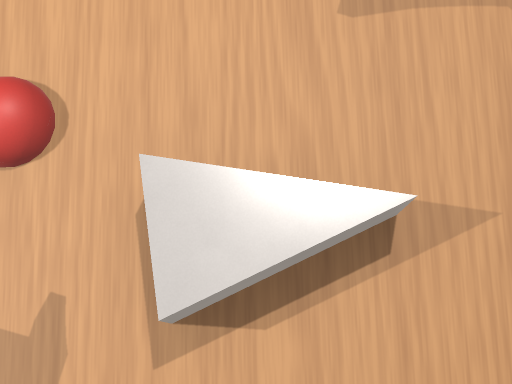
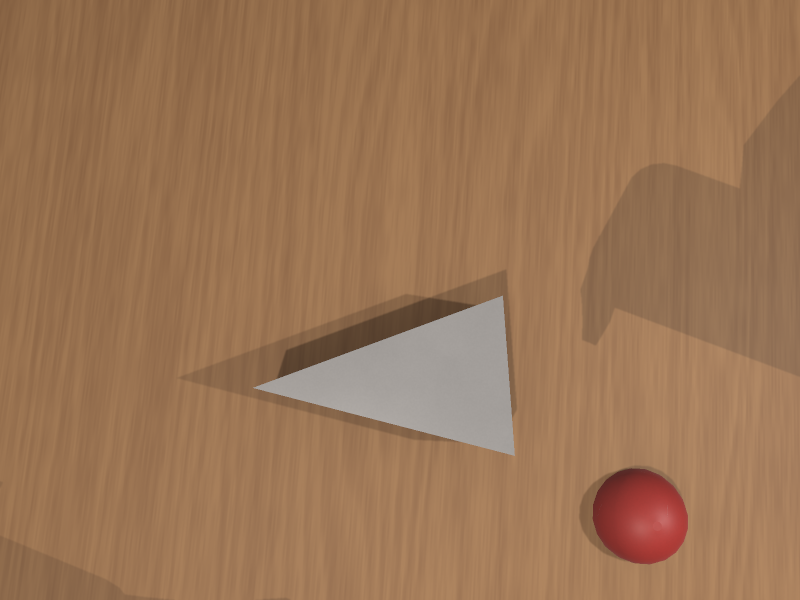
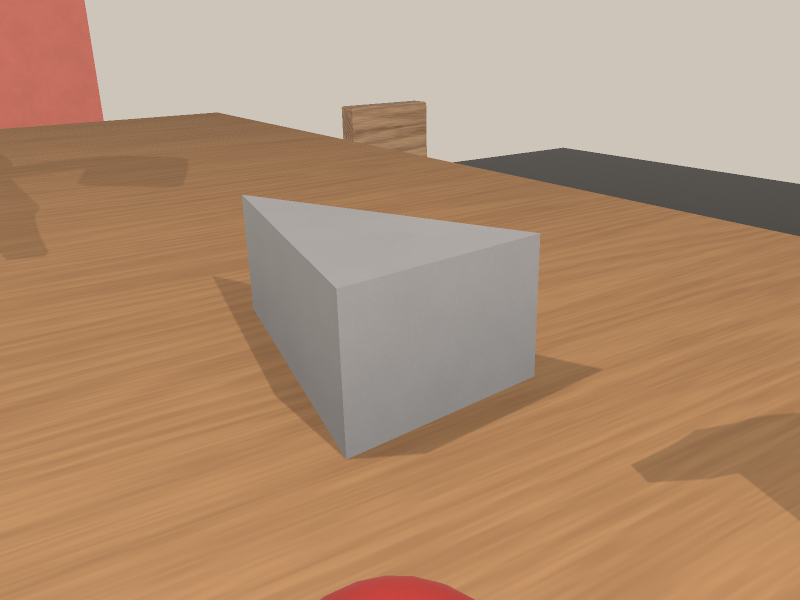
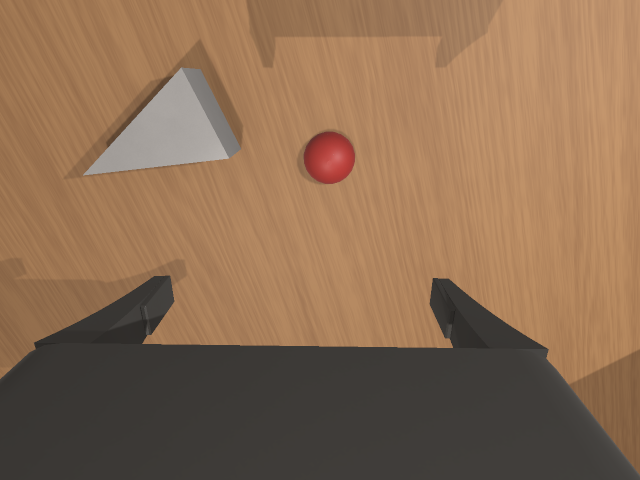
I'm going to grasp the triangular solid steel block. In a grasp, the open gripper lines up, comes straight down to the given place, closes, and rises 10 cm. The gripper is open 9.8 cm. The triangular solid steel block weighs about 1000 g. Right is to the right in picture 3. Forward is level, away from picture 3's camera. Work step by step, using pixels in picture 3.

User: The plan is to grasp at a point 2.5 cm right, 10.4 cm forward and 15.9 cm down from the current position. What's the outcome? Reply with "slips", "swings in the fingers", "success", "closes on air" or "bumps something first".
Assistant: Open fingertips: (378, 248) and (490, 371)
Their height above the table: 2.4 cm
Way in: clear.
The fingers overlap it by 1.7 cm from their tips.
They meet a corner or a slope.
That's too steep for friction to hold.
Answer: slips
